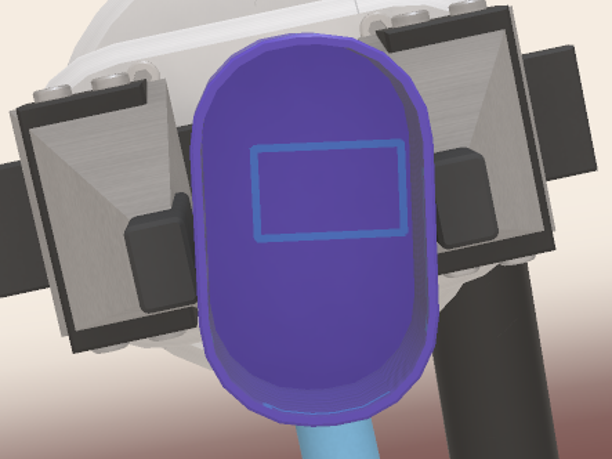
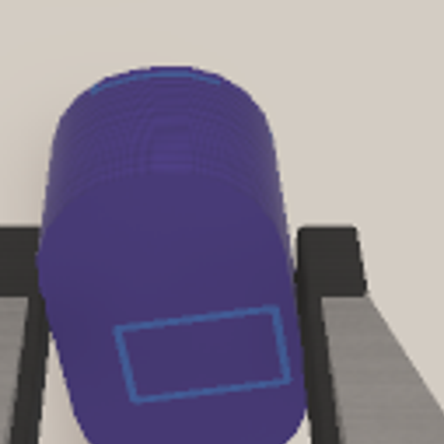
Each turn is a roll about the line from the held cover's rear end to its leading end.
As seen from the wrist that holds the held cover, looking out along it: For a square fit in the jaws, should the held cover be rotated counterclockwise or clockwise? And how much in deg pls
10° clockwise
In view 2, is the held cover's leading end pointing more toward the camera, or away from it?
away
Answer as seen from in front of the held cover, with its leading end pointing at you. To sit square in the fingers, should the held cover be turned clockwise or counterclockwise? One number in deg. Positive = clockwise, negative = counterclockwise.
-10
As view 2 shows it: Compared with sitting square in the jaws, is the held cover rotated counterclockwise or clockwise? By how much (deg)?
10° counterclockwise
